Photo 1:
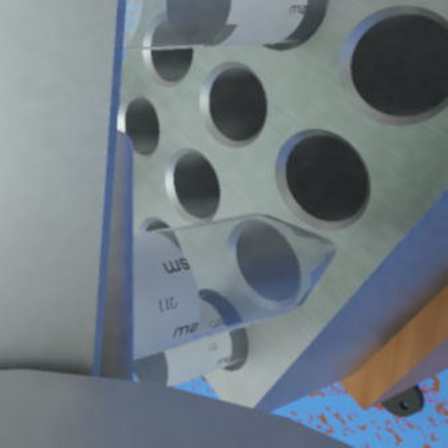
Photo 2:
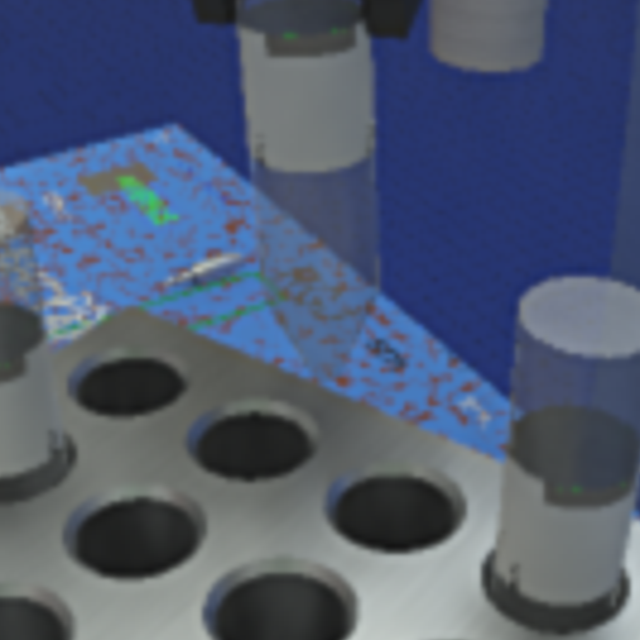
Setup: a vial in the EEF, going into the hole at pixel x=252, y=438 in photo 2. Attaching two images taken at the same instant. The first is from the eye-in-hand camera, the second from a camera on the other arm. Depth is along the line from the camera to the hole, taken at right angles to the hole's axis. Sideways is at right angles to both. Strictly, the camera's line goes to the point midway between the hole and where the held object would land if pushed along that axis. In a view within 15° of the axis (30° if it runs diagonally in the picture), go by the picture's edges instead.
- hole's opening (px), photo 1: (318, 179)
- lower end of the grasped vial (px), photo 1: (324, 248)
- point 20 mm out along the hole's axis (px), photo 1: (267, 190)
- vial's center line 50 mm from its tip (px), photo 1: (171, 284)
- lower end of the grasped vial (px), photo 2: (326, 374)
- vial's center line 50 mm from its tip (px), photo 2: (313, 161)
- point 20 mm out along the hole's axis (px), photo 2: (248, 361)
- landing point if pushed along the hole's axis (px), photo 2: (326, 414)
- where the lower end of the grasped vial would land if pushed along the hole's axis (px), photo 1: (352, 240)
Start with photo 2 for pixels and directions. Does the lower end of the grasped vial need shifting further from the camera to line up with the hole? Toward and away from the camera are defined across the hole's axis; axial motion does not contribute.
no
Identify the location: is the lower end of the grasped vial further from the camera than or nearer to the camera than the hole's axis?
further
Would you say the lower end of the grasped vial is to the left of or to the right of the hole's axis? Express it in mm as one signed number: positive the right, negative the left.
16
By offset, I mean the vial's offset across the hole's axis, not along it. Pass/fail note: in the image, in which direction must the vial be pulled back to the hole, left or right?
Left
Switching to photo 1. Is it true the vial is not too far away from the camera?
Yes
